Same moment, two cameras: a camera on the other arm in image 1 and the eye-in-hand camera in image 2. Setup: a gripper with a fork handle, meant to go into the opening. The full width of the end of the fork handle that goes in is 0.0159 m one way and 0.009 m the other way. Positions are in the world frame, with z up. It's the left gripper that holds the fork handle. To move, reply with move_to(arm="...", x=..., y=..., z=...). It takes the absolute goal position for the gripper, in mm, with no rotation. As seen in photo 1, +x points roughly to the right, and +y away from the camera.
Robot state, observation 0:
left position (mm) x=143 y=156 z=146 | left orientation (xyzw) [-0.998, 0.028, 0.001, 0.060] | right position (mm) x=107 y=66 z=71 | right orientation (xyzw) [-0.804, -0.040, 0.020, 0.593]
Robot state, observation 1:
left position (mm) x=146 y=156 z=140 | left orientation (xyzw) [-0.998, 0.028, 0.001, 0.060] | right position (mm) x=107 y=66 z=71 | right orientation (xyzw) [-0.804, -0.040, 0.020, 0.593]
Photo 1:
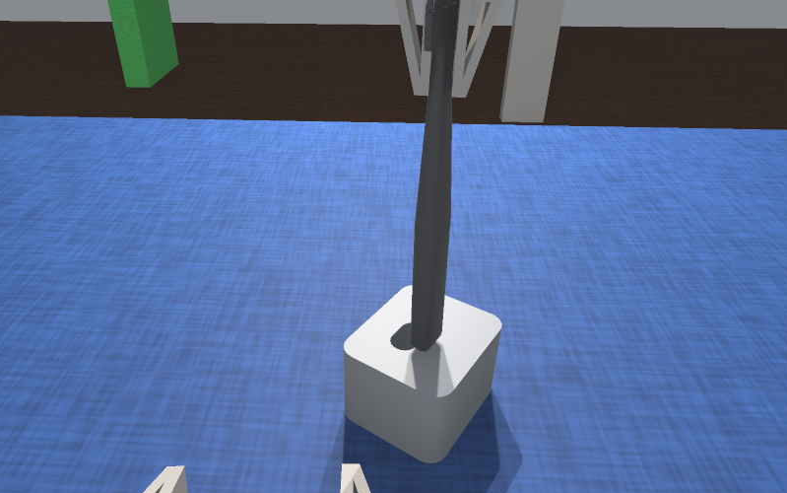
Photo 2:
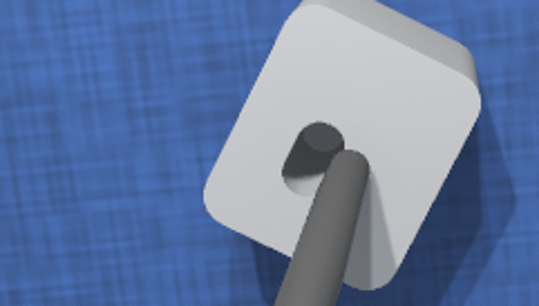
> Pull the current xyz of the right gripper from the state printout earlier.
x=107 y=66 z=71

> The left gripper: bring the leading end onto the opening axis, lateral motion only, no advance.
move_to(arm="left", x=139, y=160, z=140)
